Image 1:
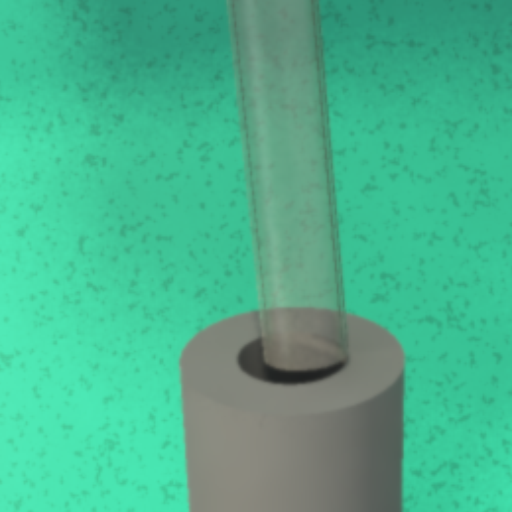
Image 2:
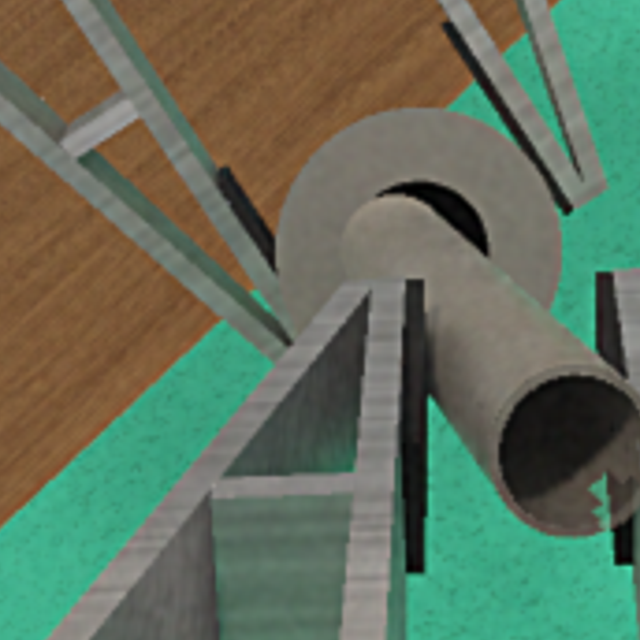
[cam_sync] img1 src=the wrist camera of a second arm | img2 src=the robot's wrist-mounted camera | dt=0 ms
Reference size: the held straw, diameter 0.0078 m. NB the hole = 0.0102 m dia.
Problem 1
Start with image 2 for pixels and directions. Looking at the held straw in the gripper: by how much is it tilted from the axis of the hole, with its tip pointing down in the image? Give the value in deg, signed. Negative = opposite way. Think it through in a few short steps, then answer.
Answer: Tip at (394, 248)
50 mm back along its center line: (484, 350)
If it were straight, that would be at (354, 266)
The difference has a component of 83.8 px down in the image
At about 18.3 px/mm, that's 83.8 / 18.3 = 4.6 mm
Its back end leans asin(4.6 / 50) = 5° that way, so its tip points up in the image
Answer: -5
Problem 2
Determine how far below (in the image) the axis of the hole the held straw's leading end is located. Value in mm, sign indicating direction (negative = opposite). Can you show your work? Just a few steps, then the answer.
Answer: Tip at (394, 248), hole at (419, 251)
Gap along the axis ≈ 0.8 mm
Pushed straight in, it lands at (394, 248)
Its miss has a component of 2.6 px up in the image
Scale that way ≈ 13.91 px/mm
Offset = 2.6 / 13.91 = 0.2 mm
Answer: -0.2
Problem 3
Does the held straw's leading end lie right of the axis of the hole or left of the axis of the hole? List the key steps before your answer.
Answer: Tip at (394, 248), hole at (419, 251)
Gap along the axis ≈ 0.8 mm
Pushed straight in, it lands at (394, 248)
Its miss has a component of 24.1 px left
Scale that way ≈ 13.79 px/mm
Offset = 24.1 / 13.79 = 1.7 mm
Answer: Left
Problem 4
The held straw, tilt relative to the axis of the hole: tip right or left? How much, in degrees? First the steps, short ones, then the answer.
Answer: Tip at (394, 248)
50 mm back along its center line: (484, 350)
If it were straight, that would be at (354, 266)
The difference has a component of 129.7 px right
At about 18.1 px/mm, that's 129.7 / 18.1 = 7.2 mm
Its back end leans asin(7.2 / 50) = 8° that way, so its tip points left
Answer: 8 deg left
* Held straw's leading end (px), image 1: (307, 355)
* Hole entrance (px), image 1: (292, 357)
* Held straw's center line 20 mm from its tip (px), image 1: (286, 139)
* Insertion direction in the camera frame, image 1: [0.01, 0.87, 0.49]
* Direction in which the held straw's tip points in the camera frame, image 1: [0.09, 0.93, 0.35]
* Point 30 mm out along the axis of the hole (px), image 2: (401, 261)
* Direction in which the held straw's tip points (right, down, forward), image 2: [-0.15, 0.02, 0.99]
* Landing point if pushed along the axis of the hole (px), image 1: (307, 362)
